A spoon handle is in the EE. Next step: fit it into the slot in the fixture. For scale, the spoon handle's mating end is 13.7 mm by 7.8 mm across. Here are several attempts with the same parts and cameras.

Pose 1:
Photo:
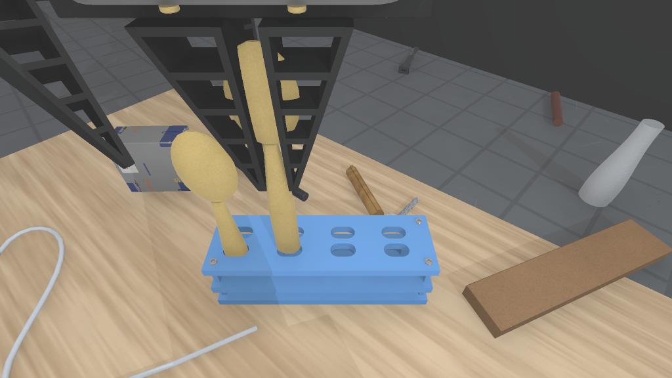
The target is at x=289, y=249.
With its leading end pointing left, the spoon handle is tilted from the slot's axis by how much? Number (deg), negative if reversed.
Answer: 0
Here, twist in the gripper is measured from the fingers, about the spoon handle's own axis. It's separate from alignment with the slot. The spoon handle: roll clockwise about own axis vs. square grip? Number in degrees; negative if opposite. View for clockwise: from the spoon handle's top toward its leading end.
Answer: 0
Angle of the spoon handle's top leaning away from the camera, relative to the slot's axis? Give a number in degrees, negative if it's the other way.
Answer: 0
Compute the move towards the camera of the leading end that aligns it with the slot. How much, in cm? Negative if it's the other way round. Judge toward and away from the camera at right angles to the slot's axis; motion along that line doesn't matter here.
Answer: -0.03
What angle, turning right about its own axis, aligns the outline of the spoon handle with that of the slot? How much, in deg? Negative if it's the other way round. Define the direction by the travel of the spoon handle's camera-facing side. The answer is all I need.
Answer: 0
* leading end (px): x=289, y=250
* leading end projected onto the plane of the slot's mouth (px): x=289, y=250
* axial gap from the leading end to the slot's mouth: 0.01 cm

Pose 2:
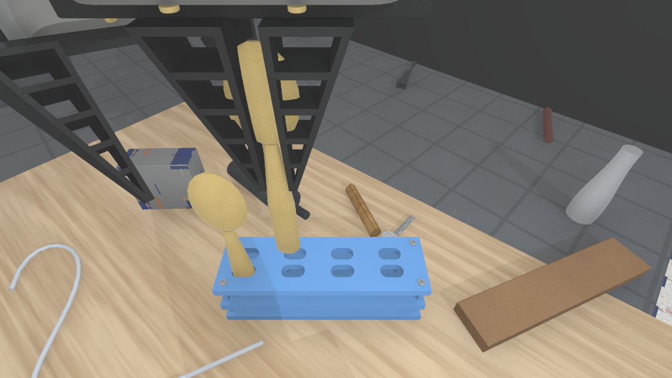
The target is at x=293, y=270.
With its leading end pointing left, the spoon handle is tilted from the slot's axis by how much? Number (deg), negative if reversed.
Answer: 0
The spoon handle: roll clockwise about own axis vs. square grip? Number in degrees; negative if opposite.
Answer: 0
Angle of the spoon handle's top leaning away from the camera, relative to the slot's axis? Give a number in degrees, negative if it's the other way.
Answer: 0
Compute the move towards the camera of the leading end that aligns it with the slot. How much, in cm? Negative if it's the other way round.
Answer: 0.00
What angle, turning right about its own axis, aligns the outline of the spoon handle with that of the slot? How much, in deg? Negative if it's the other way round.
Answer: 0
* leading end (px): x=289, y=250
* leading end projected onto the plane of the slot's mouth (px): x=293, y=270
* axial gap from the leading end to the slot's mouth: 2.27 cm

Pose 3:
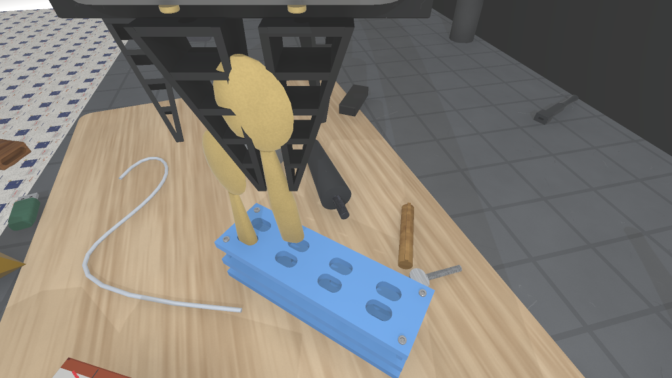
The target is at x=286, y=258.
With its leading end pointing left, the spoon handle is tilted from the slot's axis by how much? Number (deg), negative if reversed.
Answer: -4
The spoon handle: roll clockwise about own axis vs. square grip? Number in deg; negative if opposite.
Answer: 7
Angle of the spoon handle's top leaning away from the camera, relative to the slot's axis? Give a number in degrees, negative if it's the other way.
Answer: -8
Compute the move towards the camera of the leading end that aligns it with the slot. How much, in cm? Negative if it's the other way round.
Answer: 0.42
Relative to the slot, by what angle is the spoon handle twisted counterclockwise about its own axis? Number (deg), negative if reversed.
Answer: 24
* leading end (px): x=293, y=239
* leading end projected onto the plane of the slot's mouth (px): x=295, y=251
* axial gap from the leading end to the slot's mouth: 1.24 cm

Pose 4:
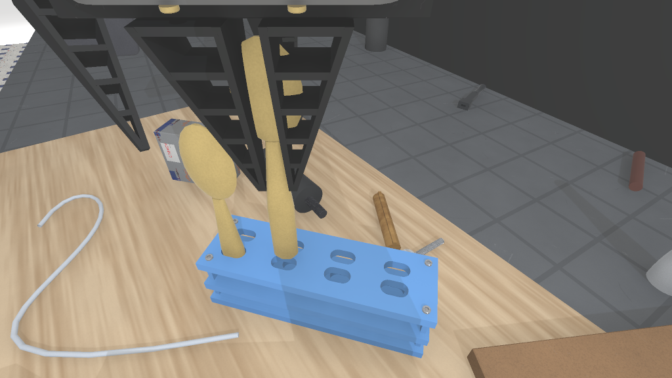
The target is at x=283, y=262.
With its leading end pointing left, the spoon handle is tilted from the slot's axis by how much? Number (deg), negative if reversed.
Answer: 0
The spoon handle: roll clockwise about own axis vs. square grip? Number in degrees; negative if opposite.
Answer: 0
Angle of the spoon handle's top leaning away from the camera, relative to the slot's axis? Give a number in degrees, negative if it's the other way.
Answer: 0
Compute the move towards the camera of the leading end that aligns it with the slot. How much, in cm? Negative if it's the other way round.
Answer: 0.35
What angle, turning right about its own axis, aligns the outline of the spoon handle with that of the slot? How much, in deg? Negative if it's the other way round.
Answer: -15
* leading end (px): x=286, y=255
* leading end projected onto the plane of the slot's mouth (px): x=286, y=257
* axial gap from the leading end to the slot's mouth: 0.11 cm

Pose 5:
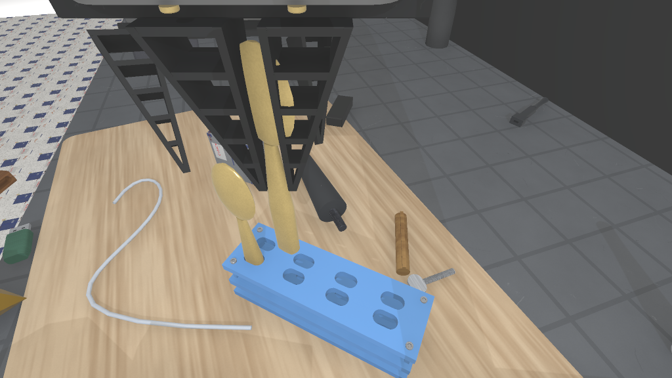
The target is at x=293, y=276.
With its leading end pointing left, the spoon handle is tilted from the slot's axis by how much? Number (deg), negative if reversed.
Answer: 0
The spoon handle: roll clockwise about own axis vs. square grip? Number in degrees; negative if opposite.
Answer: 26
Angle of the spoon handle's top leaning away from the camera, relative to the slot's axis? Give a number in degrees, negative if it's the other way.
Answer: 0
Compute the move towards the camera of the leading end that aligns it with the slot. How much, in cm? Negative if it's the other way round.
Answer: 0.04
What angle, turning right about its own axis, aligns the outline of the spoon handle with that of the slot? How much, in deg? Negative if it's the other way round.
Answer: 0
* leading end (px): x=289, y=250
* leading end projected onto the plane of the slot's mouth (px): x=294, y=275
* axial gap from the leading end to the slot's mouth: 2.87 cm

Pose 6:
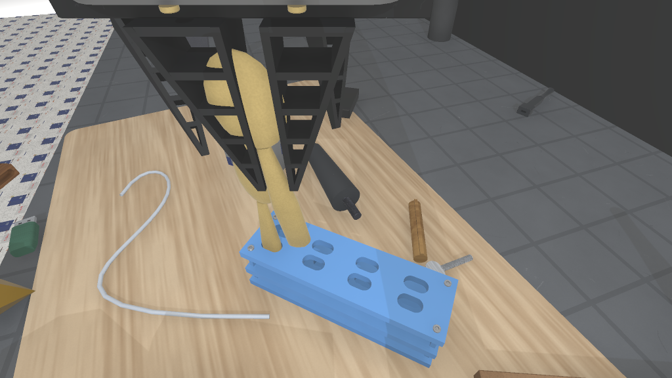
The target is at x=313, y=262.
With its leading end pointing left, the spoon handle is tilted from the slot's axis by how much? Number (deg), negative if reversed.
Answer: -7
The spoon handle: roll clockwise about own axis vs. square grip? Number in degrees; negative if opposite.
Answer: 0
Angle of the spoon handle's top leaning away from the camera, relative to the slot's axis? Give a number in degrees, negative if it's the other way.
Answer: -4
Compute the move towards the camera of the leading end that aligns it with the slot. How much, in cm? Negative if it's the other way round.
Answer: 0.16
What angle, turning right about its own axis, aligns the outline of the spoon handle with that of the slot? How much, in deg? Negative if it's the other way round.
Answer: -25
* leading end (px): x=300, y=243
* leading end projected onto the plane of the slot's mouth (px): x=303, y=261
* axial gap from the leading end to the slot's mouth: 1.90 cm

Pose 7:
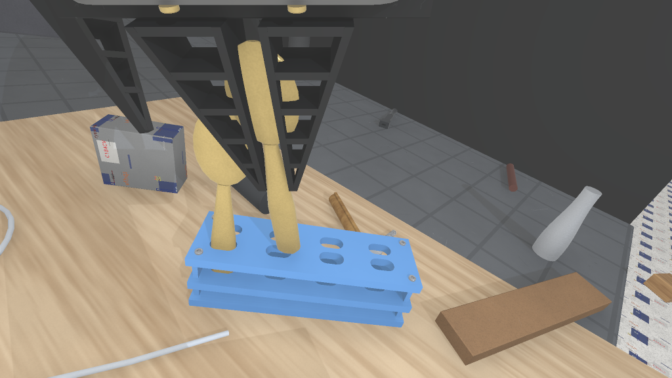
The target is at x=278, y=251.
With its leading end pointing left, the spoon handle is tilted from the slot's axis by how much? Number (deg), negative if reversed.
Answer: -11
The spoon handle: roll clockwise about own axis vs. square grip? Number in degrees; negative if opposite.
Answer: 6
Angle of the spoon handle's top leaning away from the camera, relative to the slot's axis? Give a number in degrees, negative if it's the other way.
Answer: -10
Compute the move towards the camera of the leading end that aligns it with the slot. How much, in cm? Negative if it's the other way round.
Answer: 0.08
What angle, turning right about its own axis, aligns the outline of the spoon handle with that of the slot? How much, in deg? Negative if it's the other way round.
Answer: 6
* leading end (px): x=289, y=250
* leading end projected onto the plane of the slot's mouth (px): x=289, y=251
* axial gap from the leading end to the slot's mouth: 0.11 cm

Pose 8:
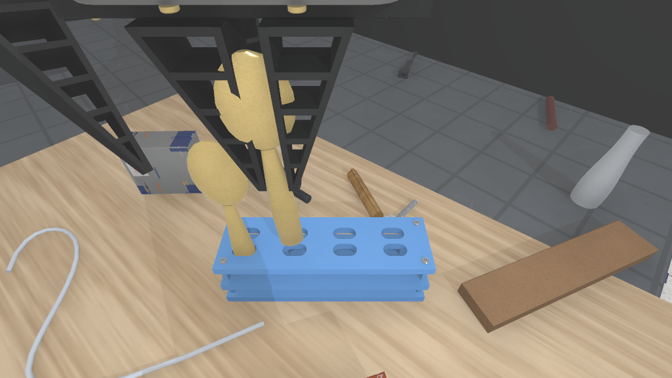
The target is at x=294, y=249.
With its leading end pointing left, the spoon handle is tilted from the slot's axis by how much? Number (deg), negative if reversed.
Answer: -3
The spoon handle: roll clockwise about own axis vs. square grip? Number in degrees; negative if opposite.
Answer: -12
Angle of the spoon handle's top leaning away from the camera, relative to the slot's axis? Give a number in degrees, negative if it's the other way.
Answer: -6
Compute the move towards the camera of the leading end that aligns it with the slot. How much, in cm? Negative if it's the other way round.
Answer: -0.16
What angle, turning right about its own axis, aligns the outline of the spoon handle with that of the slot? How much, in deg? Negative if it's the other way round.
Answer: -12
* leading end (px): x=292, y=242
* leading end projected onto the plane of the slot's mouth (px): x=294, y=252
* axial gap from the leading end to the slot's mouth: 1.02 cm
